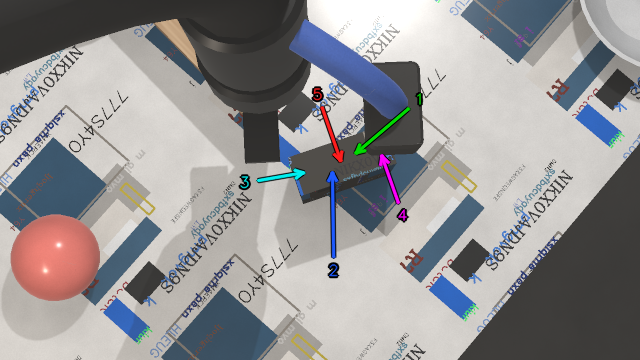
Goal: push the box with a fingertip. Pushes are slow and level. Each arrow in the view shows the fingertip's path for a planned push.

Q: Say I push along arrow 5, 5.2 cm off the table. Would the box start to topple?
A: Yes
